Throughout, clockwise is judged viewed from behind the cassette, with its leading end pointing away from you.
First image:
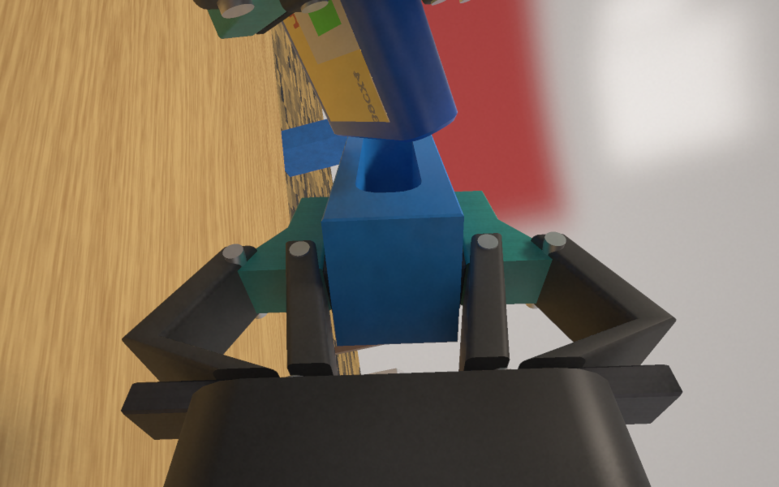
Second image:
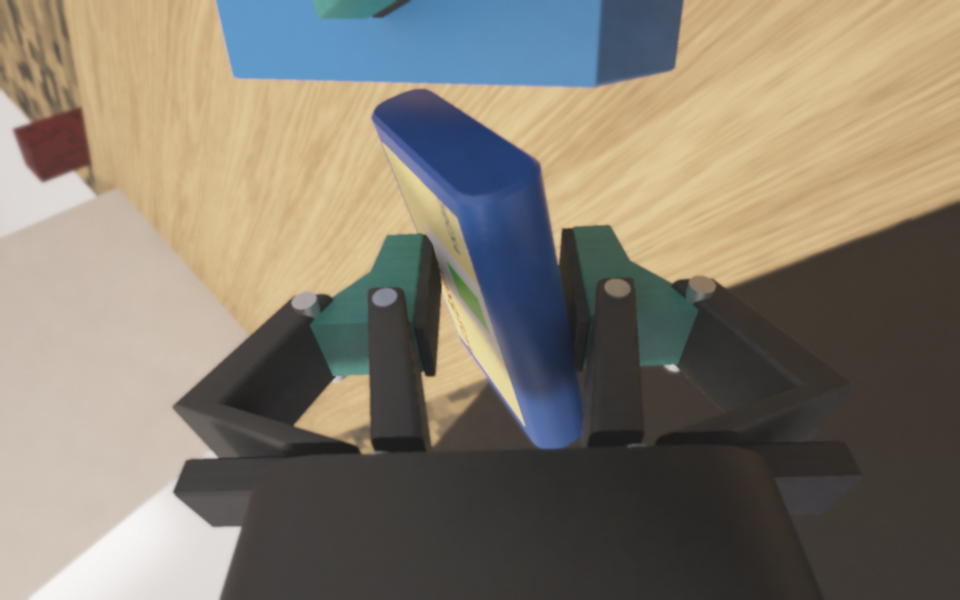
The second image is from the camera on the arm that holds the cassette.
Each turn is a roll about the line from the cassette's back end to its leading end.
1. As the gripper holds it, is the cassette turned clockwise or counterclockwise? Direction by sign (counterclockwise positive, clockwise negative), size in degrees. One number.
-27
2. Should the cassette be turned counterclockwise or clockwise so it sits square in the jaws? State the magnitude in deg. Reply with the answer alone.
Counterclockwise, 27°
